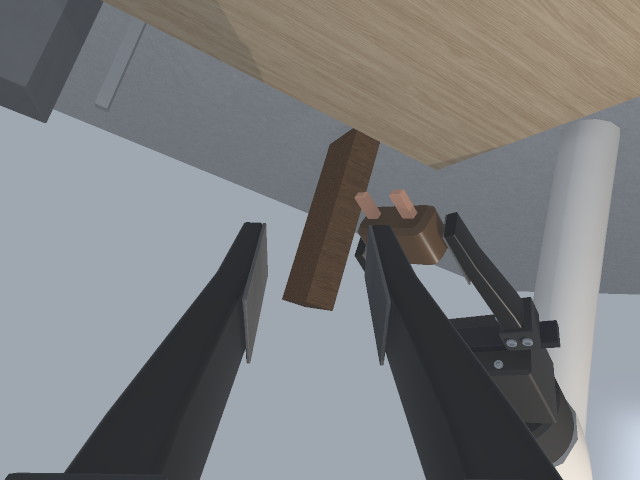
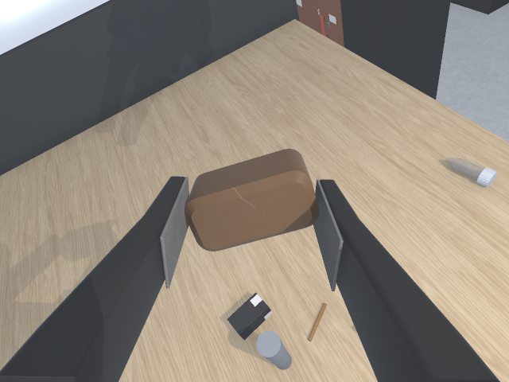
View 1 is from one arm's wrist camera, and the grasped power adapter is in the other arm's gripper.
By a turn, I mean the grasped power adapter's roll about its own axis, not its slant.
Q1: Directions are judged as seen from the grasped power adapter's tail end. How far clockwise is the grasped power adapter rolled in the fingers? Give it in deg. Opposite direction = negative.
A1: -19
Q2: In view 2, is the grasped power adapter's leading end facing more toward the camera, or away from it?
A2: Away
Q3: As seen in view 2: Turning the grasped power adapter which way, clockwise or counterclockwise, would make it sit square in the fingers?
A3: Clockwise
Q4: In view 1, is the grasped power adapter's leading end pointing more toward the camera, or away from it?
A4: Toward
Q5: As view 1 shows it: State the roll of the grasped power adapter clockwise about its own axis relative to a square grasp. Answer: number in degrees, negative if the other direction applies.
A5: 19
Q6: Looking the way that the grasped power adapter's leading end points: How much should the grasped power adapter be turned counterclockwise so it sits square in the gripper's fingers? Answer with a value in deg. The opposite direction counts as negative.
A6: -19
